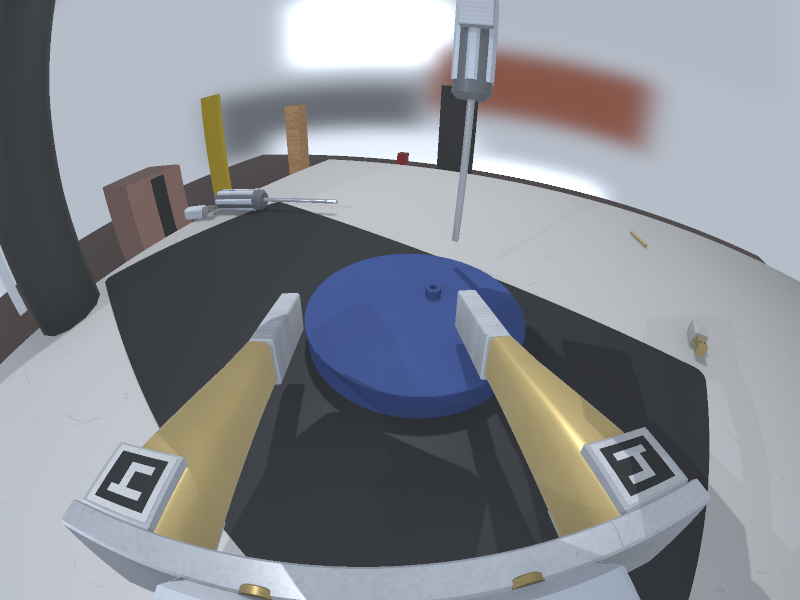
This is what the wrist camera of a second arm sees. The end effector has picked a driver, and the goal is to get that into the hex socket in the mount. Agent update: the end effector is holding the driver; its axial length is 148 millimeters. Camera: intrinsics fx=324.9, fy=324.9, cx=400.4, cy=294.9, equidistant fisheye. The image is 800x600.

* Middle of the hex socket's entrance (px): (433, 287)
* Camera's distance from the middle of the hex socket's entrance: 16.9 cm
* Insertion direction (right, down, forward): [-0.03, 0.81, 0.58]
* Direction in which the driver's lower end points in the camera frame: [-0.06, 0.87, 0.49]
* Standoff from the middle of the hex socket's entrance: 11 mm
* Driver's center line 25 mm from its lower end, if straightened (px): (459, 201)
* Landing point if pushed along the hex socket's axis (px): (453, 256)
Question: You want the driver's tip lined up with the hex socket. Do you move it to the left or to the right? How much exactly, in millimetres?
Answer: 9 mm left
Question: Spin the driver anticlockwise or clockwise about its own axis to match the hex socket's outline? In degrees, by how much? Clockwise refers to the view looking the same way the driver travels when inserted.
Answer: Can't tell exactly from this view: somewhere between 2° anticlockwise and 54° anticlockwise. A closer look or another angle would help.
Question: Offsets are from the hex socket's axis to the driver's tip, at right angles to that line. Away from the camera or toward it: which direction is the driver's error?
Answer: Away from the camera.
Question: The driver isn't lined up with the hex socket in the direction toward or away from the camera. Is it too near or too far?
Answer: Too far
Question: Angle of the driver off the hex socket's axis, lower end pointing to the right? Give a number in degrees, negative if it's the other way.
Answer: -1
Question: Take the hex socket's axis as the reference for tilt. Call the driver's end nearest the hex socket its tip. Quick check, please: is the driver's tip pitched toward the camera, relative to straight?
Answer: Yes
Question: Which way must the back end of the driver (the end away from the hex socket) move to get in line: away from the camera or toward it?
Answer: Toward it
